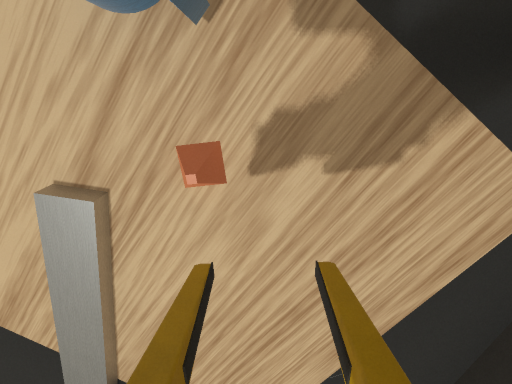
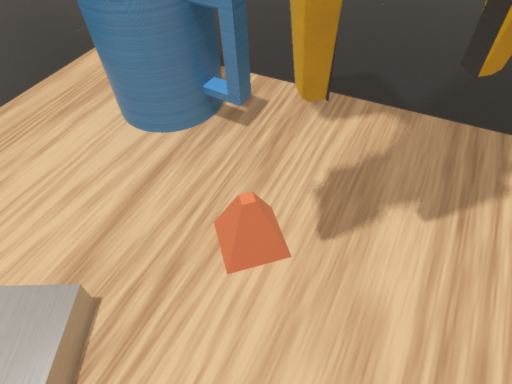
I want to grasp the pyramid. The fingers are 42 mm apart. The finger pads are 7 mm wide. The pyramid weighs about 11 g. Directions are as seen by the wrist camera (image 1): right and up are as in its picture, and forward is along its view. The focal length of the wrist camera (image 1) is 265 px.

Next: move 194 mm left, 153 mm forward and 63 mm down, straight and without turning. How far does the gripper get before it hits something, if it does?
About 163 mm
